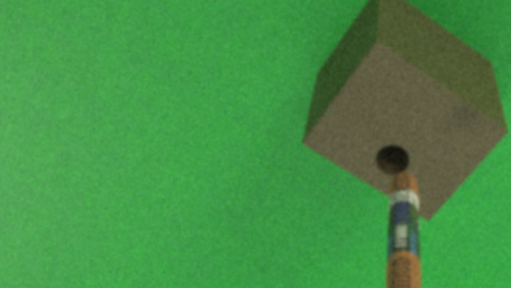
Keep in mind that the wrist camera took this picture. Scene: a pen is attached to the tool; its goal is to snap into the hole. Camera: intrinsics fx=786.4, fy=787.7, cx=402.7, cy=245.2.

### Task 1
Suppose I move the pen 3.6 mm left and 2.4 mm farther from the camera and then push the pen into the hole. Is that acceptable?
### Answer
Not yet. Swing the pen's tail end 5° farther from the camera, pivoting on its leading end. Then make that move, and guide it straight in.
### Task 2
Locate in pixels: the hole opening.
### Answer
(392, 160)
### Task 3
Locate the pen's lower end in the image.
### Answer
(403, 171)
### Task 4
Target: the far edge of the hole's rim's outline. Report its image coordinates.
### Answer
(392, 175)
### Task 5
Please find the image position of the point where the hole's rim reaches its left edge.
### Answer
(375, 160)
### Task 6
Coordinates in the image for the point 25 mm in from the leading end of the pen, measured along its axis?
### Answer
(403, 208)
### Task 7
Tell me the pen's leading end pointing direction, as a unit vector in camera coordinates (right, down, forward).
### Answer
[0.00, -0.50, 0.87]
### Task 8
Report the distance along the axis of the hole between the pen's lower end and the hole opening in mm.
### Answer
11.0 mm
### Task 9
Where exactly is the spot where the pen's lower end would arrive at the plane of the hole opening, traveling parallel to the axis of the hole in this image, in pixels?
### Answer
(403, 153)
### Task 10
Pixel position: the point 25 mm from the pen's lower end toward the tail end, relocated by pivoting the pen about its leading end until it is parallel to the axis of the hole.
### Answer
(403, 215)
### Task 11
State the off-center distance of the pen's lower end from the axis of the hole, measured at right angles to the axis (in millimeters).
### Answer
4.3
